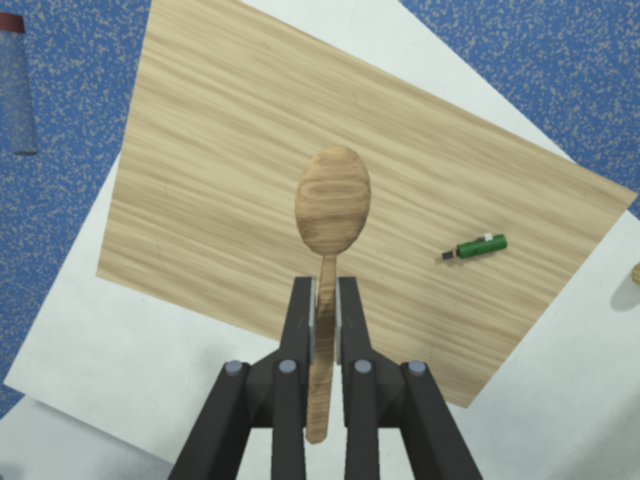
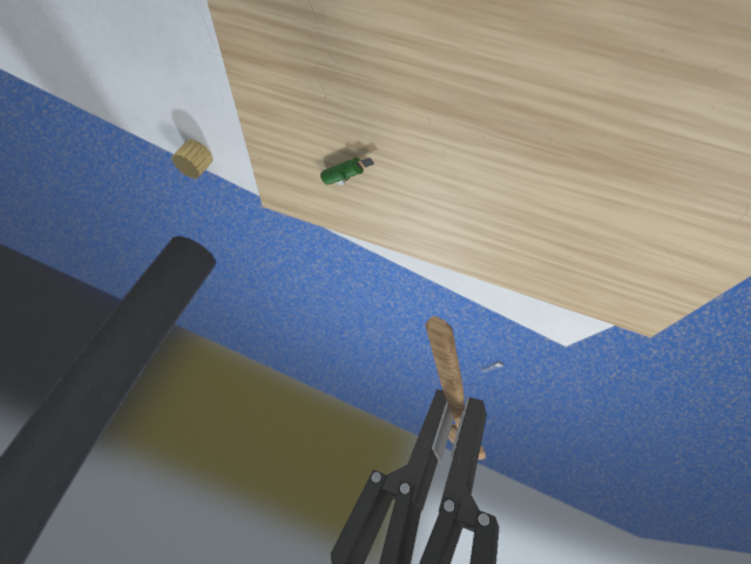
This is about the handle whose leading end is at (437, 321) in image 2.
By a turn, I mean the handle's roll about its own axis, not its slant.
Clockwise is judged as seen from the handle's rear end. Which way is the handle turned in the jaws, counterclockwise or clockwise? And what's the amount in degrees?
counterclockwise, 14°

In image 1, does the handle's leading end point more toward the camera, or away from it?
away

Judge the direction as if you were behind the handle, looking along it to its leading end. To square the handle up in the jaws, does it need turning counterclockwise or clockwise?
clockwise

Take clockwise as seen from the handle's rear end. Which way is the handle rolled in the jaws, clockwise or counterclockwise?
counterclockwise

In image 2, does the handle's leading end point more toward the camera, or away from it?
toward

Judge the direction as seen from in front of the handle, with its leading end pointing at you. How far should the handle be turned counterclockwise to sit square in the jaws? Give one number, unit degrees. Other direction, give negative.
14
